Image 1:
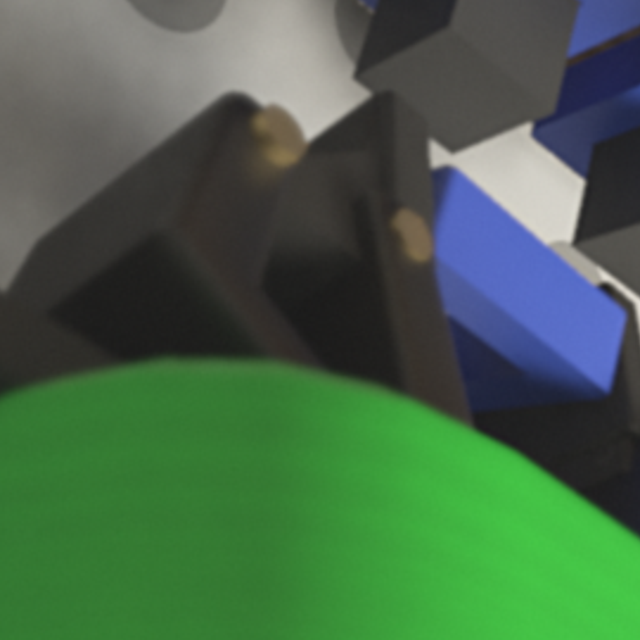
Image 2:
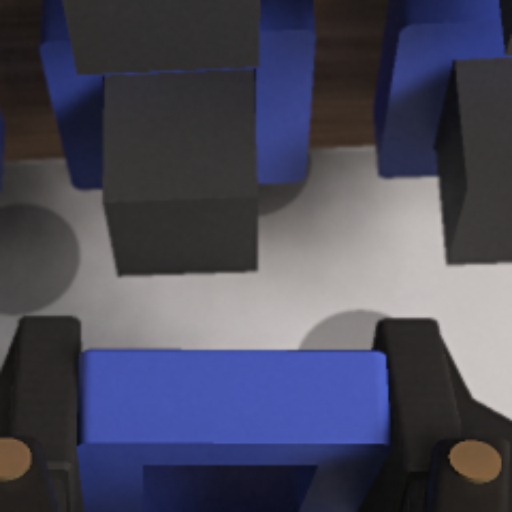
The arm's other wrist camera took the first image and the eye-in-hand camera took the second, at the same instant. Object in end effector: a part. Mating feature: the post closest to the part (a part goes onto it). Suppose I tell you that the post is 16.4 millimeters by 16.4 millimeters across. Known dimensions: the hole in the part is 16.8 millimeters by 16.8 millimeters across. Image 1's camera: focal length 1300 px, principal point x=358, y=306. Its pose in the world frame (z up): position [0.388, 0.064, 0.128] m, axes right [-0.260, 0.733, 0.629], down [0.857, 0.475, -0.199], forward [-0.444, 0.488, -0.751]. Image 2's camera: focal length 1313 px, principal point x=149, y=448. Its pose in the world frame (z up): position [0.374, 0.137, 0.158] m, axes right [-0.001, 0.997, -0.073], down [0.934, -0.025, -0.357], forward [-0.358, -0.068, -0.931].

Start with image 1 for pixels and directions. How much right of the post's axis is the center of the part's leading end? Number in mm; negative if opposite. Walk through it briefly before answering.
Leading end at x=438, y=265, post at x=451, y=95
Gap along the axis ≈ 20.4 mm
Pushed straight on, it lands at x=480, y=112
Its miss has a component of 33.2 px right
Scale that way ≈ 8.93 px/mm
Offset = 33.2 / 8.93 = 3.7 mm
Answer: 3.7
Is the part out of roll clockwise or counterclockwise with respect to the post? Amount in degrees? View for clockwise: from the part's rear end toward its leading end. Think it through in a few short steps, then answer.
Across its leading end, its midline runs from x=344, y=191 to x=522, y=332
Matched to the post, that would run from x=336, y=194 to x=530, y=330
So it's rolled about 5° clockwise
Answer: clockwise, 5°
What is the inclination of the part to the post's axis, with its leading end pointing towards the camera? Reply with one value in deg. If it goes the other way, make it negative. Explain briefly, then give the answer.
Leading end at x=438, y=265
10 mm back along its center line: x=414, y=349
If it were straight, that would be at x=415, y=348
The difference has a component of 0.9 px away from the camera
At about 4.19 px/mm, that's 0.9 / 4.19 = 0.2 mm
Its rear end leans asin(0.2 / 10) = 1° that way, so its leading end points towards the camera
Answer: 1
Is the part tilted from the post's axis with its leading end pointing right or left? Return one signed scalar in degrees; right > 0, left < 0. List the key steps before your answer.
Leading end at x=438, y=265
10 mm back along its center line: x=414, y=349
If it were straight, that would be at x=415, y=348
The difference has a component of 1.6 px left
At about 9.79 px/mm, that's 1.6 / 9.79 = 0.2 mm
Its rear end leans asin(0.2 / 10) = 1° that way, so its leading end points right
Answer: 1
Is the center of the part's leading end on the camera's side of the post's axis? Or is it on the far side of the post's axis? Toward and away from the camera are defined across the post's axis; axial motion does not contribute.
far side
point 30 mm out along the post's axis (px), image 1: x=383, y=328
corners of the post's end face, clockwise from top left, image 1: x=351, y=78, x=449, y=26, x=553, y=112, x=452, y=155
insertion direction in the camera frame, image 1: [0.26, -0.86, 0.44]
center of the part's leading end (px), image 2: x=223, y=404
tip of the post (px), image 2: x=183, y=239
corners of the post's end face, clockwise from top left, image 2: x=102, y=202, x=258, y=196, x=257, y=272, x=117, y=276
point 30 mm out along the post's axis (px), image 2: x=186, y=495
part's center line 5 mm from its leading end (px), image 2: x=224, y=450
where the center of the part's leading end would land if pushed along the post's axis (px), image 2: x=219, y=234
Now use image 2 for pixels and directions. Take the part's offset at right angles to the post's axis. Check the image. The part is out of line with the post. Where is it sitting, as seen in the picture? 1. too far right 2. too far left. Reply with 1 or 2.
1
